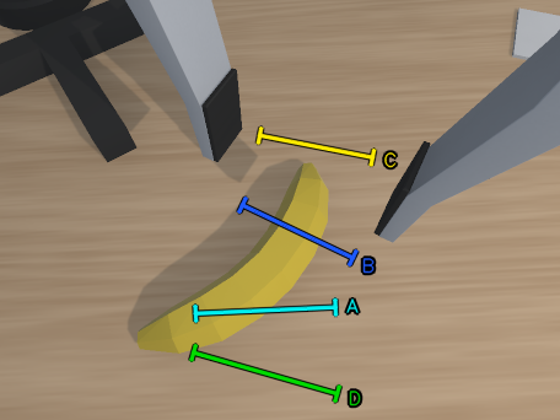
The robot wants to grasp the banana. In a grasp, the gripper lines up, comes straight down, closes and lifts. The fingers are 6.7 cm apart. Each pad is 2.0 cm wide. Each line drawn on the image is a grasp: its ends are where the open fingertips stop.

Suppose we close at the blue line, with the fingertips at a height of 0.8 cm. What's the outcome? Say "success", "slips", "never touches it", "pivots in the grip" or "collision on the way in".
success
